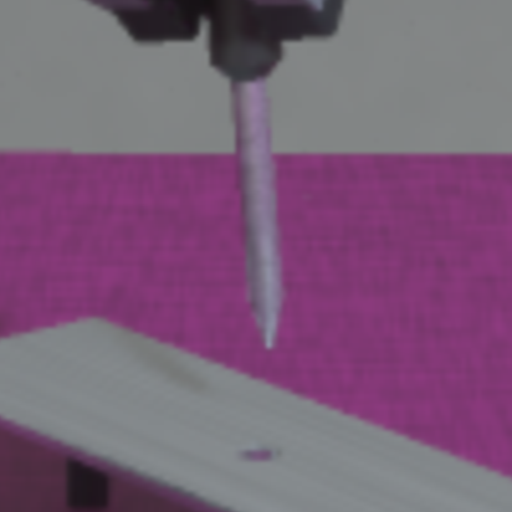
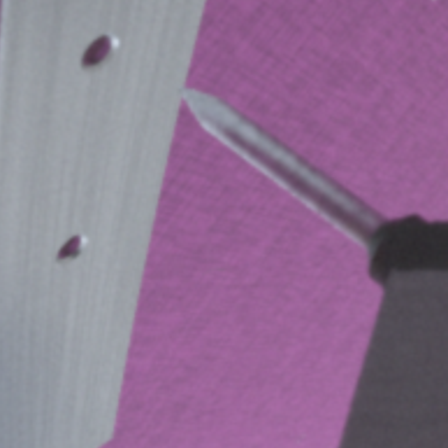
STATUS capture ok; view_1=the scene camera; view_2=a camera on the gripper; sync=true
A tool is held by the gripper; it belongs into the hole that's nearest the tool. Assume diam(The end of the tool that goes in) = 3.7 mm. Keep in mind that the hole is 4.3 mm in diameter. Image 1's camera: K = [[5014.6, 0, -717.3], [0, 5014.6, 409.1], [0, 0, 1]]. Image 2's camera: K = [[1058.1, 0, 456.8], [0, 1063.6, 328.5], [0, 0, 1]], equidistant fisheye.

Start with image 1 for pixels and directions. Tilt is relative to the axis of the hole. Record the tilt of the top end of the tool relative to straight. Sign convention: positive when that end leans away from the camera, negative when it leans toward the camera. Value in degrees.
6°
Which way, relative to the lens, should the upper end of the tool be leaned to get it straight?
Toward the lens
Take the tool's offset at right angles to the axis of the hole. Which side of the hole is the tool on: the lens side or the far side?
the far side
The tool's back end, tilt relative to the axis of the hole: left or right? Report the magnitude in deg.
left, 5°
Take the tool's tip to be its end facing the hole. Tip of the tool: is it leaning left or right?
Right.
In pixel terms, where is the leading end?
[270, 348]
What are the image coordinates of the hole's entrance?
[257, 452]
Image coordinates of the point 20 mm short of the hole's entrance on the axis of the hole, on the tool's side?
[260, 275]
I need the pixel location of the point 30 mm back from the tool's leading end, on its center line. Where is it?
[247, 75]
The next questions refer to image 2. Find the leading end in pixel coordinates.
[180, 88]
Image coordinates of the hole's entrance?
[99, 53]
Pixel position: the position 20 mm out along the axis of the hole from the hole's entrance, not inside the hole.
[212, 160]
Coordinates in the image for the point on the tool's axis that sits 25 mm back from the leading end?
[345, 210]
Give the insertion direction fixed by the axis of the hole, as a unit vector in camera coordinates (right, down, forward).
[-0.73, -0.66, 0.18]
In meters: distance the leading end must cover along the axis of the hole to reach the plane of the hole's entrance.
0.0108 m
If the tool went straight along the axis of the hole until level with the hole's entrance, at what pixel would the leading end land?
[121, 34]
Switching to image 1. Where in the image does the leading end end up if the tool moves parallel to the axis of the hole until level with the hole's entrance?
[268, 442]
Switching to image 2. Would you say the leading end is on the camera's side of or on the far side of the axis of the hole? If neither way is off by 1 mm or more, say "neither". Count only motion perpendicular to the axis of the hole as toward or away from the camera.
neither
